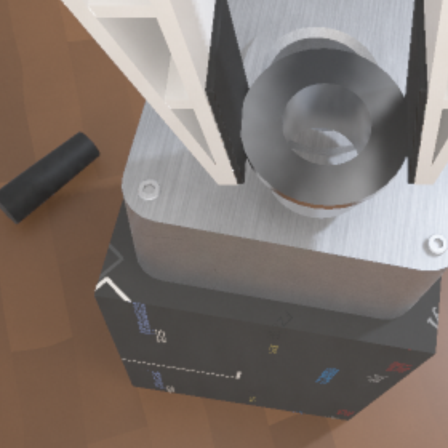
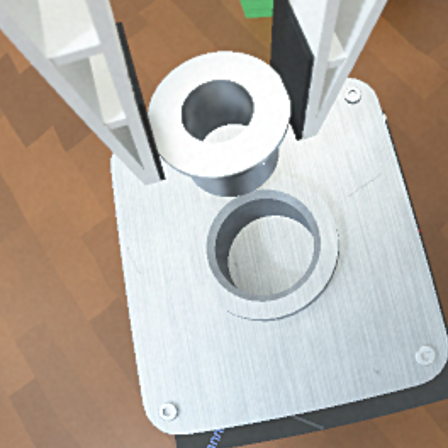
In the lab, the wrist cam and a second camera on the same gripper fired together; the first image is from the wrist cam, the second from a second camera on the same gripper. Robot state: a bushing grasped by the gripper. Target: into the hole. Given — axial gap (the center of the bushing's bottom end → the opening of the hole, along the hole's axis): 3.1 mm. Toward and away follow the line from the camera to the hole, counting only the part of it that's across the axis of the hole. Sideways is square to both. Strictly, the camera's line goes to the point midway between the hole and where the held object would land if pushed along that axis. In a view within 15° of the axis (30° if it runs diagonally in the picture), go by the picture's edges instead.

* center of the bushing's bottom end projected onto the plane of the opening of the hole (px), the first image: (317, 170)
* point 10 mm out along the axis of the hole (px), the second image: (254, 232)
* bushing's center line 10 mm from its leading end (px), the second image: (224, 131)
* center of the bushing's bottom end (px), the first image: (320, 164)
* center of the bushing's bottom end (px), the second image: (231, 153)
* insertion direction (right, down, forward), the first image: [-0.19, 0.46, 0.87]
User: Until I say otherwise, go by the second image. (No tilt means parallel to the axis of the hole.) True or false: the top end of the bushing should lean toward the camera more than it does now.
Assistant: True
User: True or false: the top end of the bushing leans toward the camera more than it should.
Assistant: False
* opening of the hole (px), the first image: (322, 77)
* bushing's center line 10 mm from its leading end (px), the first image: (323, 143)
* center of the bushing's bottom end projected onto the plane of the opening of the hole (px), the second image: (234, 158)
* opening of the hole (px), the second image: (262, 244)
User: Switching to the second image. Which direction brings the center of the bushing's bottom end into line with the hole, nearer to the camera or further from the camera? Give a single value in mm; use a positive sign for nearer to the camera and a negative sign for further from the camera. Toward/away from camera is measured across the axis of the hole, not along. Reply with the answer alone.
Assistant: 21
